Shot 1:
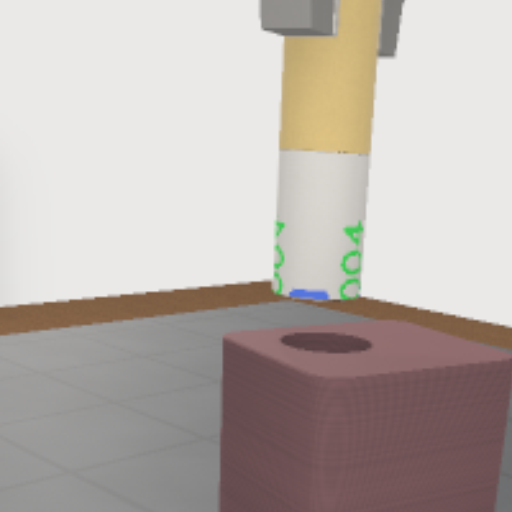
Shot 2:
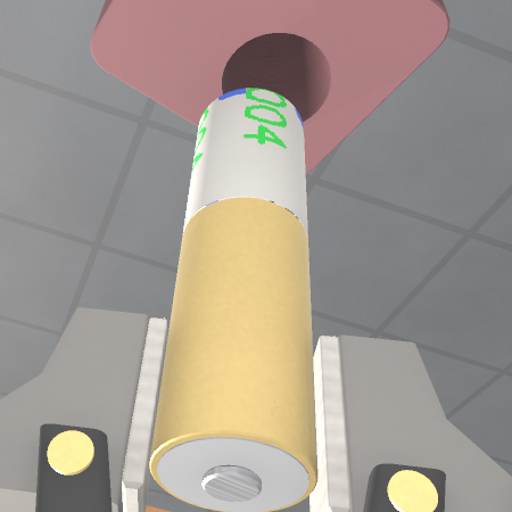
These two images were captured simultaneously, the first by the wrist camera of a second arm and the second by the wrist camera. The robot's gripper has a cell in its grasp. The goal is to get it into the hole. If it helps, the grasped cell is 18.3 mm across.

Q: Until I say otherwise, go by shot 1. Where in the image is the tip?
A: [316, 294]
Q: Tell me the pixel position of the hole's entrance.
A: [326, 342]
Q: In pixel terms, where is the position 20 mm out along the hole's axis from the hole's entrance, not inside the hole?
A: [332, 243]
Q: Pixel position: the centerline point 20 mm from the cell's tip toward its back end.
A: [322, 195]
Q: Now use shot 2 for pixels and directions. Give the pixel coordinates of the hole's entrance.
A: [275, 83]
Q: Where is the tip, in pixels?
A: [250, 132]
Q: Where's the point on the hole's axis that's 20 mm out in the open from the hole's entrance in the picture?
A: [277, 149]
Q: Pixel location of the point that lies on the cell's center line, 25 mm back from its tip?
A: [245, 229]
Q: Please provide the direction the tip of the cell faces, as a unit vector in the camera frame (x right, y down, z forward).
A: [0.12, -0.71, 0.69]
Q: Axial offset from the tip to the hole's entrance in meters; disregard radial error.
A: 0.0088 m
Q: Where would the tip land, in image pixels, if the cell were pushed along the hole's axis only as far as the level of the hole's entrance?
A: [250, 105]
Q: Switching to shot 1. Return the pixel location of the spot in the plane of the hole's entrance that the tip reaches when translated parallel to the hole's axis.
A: [313, 335]
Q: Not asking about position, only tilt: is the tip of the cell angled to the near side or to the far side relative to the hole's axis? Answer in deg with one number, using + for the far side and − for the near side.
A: -1
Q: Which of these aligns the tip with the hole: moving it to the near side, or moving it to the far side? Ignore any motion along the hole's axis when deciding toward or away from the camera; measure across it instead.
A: Near side
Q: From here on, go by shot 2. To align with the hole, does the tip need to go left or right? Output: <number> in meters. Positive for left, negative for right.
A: -0.0045
